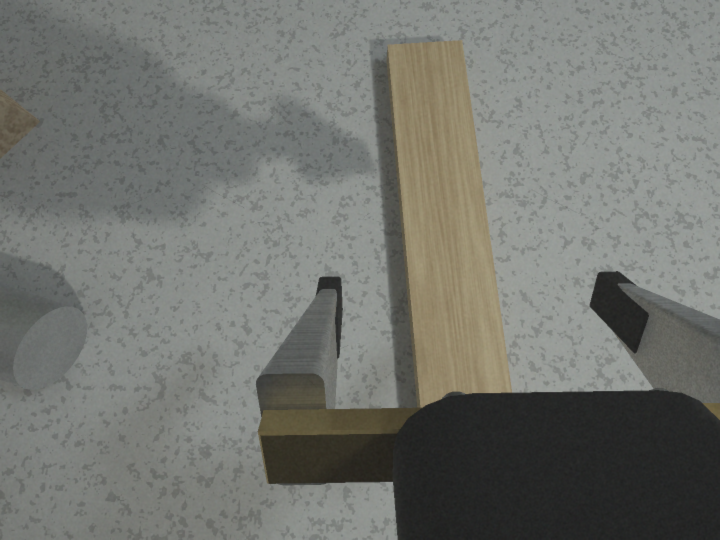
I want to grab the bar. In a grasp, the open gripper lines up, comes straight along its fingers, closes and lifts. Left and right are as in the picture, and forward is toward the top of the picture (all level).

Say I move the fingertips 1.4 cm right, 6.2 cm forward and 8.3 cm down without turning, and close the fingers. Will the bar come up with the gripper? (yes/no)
yes
